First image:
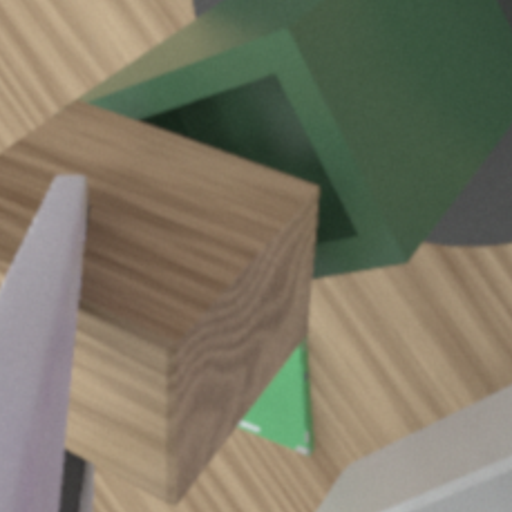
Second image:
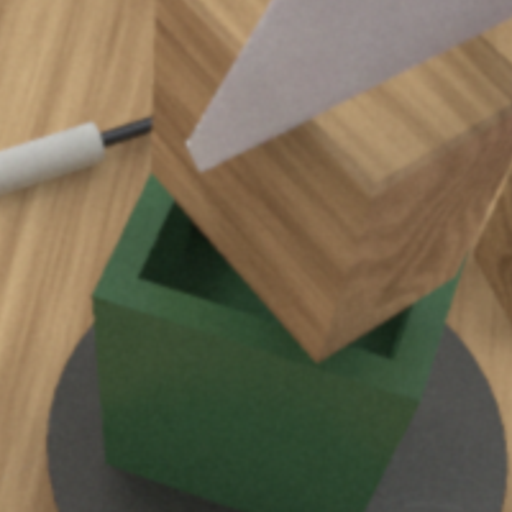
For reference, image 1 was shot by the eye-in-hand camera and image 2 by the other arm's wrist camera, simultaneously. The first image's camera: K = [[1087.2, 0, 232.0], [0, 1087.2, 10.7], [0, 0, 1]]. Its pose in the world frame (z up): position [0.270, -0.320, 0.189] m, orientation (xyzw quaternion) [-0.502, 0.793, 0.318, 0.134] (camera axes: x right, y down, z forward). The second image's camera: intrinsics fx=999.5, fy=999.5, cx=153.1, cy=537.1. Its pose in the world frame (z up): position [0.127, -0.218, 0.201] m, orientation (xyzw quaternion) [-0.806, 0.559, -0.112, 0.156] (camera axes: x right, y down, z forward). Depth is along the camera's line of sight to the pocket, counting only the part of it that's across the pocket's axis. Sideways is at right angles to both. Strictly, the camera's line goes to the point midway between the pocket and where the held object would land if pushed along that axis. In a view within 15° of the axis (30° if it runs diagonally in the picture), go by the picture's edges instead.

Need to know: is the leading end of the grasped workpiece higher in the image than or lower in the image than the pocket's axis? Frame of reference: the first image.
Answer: lower

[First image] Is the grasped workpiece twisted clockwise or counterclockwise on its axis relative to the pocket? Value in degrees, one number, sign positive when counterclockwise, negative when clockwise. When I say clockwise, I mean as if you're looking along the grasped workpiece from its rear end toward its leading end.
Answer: -34

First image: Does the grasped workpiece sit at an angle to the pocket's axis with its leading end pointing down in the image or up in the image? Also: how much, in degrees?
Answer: up, 1°
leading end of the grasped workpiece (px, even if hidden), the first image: (192, 211)
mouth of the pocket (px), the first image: (214, 182)
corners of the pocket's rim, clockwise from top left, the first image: (89, 136), (275, 73), (359, 236), (163, 274)
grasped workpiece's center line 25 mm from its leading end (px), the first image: (89, 309)
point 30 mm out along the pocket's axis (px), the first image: (91, 293)
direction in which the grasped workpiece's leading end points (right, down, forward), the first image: [0.51, -0.37, 0.77]
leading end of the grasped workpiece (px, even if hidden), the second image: (298, 226)
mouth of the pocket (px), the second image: (290, 252)
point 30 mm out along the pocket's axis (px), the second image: (320, 104)
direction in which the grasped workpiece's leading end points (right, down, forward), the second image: [-0.02, 0.36, 0.93]
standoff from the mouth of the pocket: 7.4 mm
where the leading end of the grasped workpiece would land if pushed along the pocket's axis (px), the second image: (292, 257)
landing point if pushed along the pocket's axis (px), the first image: (220, 186)

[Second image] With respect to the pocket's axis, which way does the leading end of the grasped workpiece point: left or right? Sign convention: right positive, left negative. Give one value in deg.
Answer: -1
